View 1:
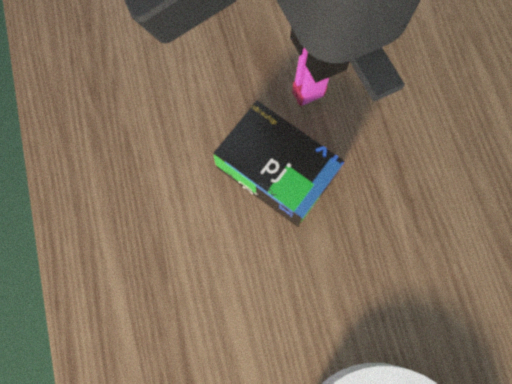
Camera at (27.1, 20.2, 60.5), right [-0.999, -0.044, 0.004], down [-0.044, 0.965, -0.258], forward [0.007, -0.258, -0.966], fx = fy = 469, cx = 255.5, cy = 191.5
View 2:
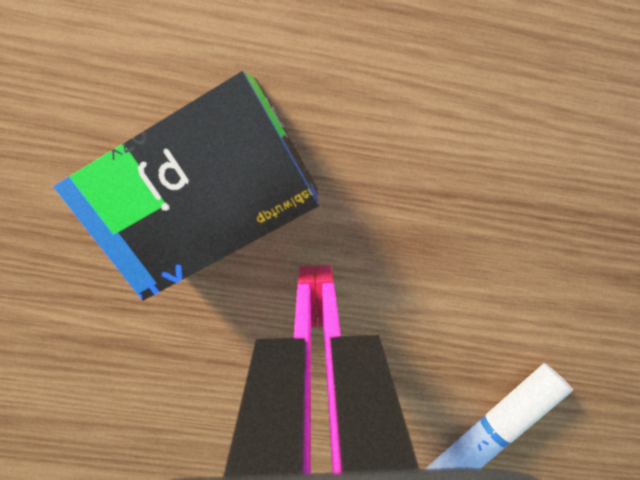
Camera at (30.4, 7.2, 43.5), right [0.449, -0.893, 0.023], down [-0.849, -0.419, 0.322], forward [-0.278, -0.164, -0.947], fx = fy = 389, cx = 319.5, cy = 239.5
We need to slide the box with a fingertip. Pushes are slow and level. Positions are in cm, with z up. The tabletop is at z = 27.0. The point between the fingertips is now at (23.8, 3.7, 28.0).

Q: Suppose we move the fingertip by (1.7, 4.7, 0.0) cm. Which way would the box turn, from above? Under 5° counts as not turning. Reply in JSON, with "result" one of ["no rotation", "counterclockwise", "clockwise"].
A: {"result": "no rotation"}
